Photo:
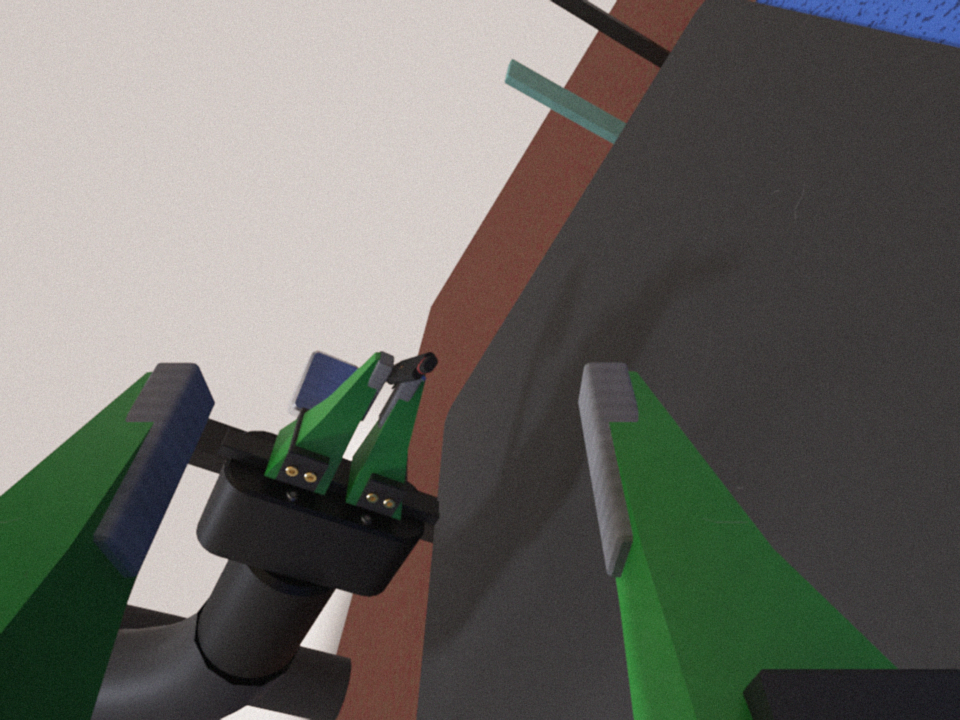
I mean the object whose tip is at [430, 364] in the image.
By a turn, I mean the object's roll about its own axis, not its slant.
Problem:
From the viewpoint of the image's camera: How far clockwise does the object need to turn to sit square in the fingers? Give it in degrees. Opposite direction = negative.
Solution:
-17
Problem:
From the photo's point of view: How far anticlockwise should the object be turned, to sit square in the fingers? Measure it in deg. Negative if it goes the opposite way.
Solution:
17
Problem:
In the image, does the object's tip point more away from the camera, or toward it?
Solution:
Toward
